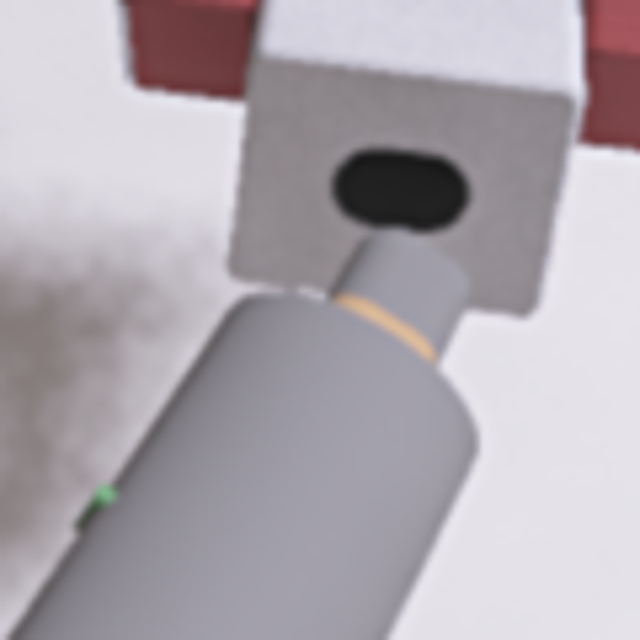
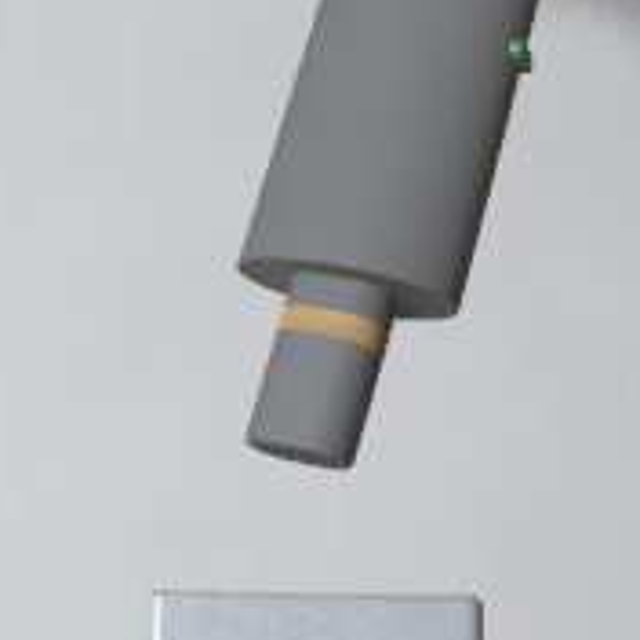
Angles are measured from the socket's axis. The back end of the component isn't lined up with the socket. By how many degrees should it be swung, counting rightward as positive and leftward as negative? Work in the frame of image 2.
-15°

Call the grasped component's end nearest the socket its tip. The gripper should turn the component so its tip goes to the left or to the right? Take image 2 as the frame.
So the tip goes to the right.

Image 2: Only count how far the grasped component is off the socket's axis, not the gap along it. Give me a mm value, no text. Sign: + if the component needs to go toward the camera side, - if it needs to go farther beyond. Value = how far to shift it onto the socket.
-1

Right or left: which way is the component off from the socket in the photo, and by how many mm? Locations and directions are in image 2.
Left, 1 mm
